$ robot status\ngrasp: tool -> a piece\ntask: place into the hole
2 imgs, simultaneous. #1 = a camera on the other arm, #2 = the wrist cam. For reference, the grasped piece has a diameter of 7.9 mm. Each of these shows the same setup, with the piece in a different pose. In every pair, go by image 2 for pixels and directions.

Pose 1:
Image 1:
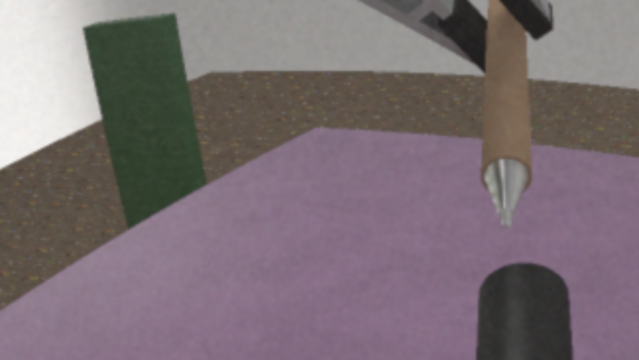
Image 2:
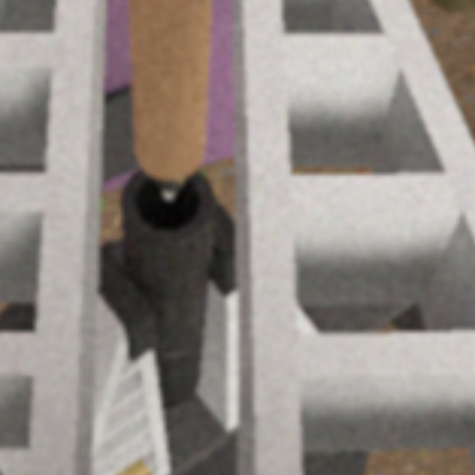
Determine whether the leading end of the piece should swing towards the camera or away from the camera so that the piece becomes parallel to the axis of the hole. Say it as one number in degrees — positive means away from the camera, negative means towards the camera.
-0.1
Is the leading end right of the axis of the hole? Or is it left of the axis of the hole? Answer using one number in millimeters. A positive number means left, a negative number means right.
-0.2
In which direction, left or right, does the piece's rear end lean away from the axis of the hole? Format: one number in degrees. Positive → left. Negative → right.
+0.2
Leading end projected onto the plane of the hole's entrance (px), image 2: (169, 231)

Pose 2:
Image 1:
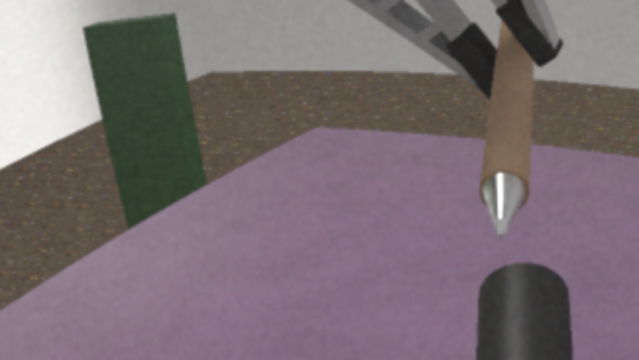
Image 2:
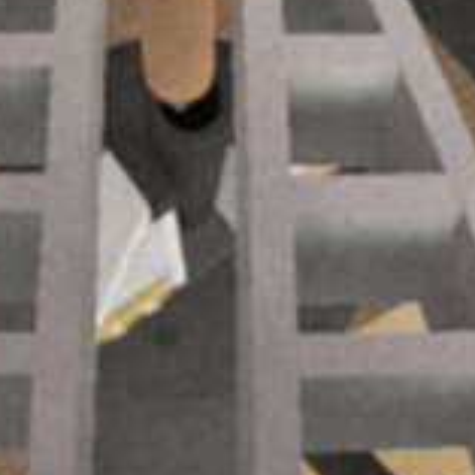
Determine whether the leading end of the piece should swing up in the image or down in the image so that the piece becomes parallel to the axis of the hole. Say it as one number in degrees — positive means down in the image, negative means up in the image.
-4.7
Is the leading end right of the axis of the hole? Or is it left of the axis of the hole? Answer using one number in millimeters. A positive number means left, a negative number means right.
+1.7
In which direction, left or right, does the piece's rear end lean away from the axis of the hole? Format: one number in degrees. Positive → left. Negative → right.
+1.2
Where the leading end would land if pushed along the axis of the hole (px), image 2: (178, 124)

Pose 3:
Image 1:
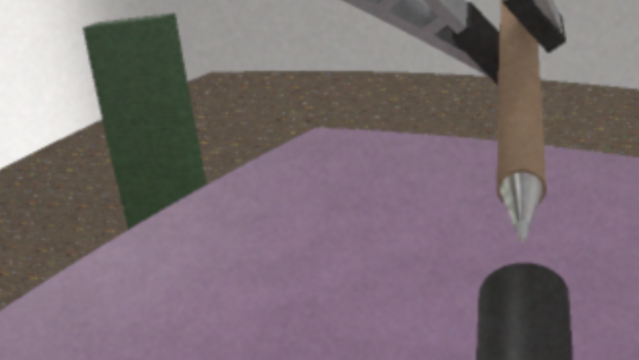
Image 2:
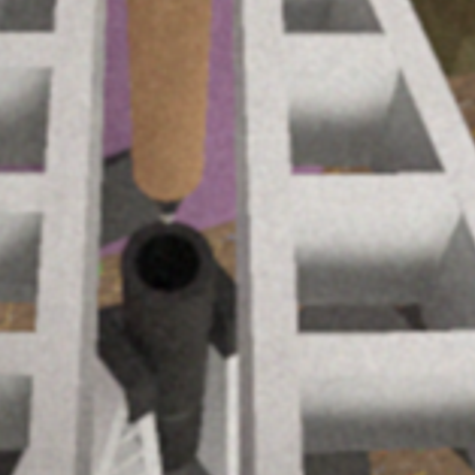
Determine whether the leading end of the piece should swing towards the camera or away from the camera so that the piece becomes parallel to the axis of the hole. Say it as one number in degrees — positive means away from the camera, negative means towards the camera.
-0.2
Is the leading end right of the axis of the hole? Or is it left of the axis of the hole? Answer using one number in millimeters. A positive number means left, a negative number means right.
+0.1
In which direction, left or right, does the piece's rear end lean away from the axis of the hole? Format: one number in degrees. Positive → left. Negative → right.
0.0
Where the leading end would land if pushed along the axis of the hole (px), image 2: (167, 262)
